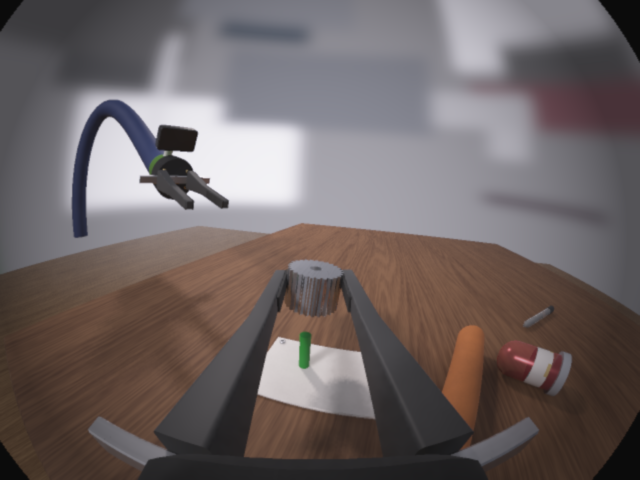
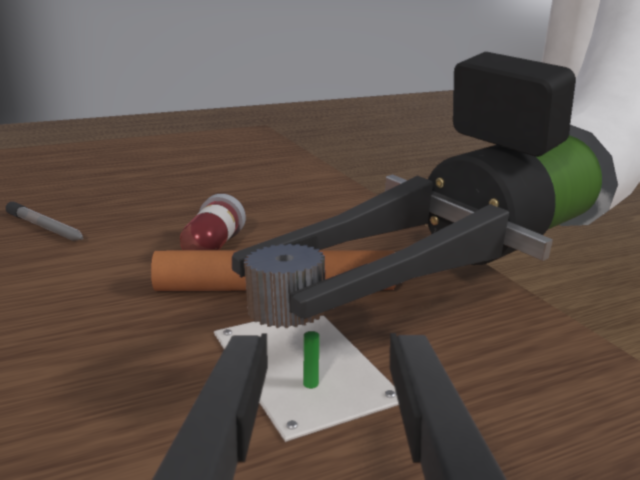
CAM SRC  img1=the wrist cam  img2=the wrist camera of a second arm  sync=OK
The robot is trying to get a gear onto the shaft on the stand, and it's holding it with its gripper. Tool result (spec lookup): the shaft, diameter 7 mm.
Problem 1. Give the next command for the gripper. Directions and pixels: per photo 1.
Tilt the gear's top 4 degrees left, pivoting on its bottom. Shift the gear 2.1 mm left and 11.4 mm towards the camera. Then push it straight on.
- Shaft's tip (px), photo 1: [305, 334]
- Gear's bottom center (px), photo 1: [310, 303]
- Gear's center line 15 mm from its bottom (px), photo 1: [314, 281]
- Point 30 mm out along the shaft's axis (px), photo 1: [307, 289]
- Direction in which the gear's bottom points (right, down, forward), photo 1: [-0.13, 0.97, 0.19]
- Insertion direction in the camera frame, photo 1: [-0.05, 0.98, 0.19]
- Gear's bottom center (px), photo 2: [287, 310]
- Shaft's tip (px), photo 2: [311, 335]
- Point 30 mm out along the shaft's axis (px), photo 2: [312, 272]
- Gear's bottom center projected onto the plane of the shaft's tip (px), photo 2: [287, 342]
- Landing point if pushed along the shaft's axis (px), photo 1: [309, 324]
